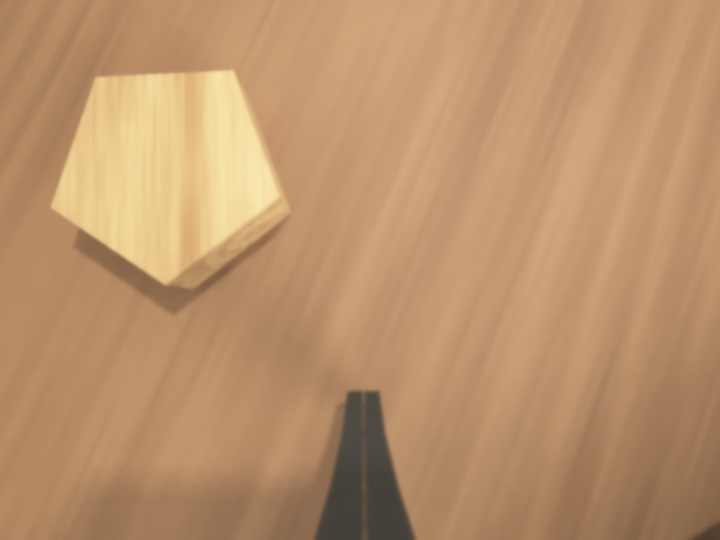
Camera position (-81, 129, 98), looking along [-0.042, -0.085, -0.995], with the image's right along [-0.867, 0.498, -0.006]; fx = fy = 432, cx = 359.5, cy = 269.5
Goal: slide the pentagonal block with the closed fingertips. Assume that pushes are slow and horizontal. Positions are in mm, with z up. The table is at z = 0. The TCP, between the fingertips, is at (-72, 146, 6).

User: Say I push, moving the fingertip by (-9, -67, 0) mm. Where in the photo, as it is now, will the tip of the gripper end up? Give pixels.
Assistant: (249, 117)

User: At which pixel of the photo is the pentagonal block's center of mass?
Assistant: (179, 176)

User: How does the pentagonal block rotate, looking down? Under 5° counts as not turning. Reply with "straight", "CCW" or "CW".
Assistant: CCW
